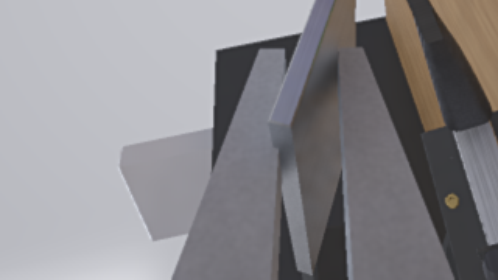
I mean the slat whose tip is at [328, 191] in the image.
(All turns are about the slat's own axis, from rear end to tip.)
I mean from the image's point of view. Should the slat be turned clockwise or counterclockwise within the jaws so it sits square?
Counterclockwise
